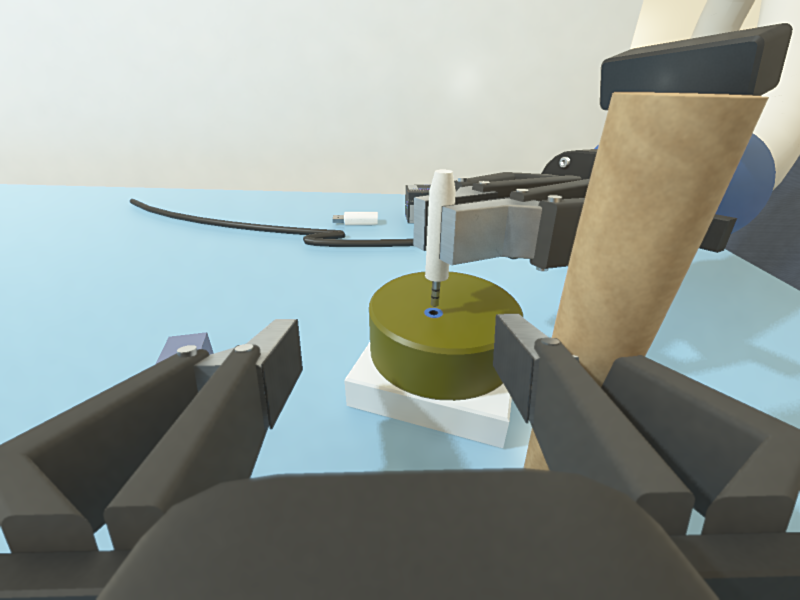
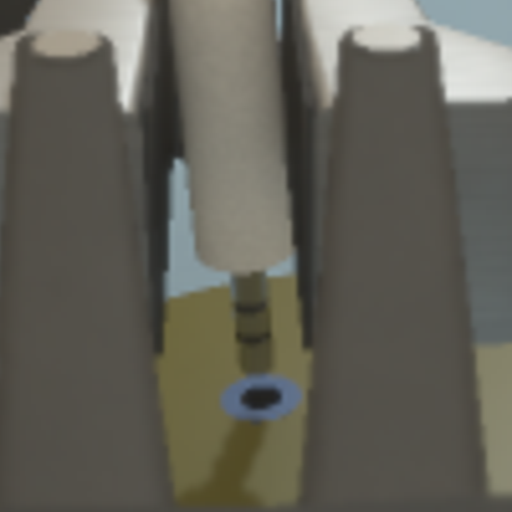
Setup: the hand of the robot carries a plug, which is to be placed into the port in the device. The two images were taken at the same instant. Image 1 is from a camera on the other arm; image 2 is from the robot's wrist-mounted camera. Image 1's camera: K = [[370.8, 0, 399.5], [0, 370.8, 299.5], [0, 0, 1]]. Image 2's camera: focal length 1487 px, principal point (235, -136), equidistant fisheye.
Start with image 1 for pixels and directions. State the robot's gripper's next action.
It's lined up and straight, so push it straight in.
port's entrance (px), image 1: (433, 312)
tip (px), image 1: (434, 305)
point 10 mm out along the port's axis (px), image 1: (434, 292)
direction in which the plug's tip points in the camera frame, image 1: [-0.01, 0.86, 0.51]
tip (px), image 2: (257, 370)
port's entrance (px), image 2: (261, 397)
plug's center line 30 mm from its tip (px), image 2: (230, 92)
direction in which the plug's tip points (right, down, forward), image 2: [0.09, 0.96, 0.26]
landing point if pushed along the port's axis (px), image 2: (260, 399)
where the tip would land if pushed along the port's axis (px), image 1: (434, 312)
